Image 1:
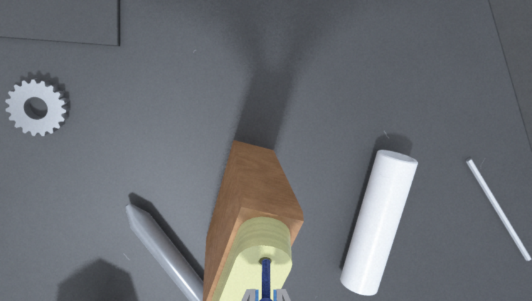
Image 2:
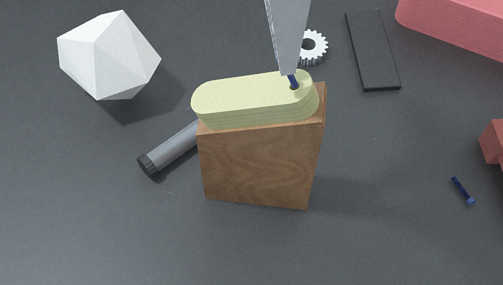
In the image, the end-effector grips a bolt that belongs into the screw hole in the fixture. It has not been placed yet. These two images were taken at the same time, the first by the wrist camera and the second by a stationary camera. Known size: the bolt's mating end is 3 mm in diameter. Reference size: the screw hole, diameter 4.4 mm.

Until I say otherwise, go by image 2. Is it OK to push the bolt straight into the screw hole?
Yes. It's lined up and straight, so push it straight in.

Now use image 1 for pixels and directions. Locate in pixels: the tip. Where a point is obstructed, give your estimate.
[266, 261]

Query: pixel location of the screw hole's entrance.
[265, 262]

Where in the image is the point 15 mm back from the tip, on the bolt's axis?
[266, 298]

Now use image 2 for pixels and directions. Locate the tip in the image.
[295, 85]

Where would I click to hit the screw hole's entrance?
[294, 85]

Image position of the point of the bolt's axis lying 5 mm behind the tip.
[291, 78]

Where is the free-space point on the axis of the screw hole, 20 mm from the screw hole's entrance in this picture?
[280, 56]

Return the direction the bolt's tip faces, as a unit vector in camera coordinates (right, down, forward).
[0.36, 0.53, 0.77]

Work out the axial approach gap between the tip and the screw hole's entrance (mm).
0.2 mm

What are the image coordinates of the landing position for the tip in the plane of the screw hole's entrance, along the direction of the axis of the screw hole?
[295, 86]

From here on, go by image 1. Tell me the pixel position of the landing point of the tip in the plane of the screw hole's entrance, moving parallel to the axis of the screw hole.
[266, 261]
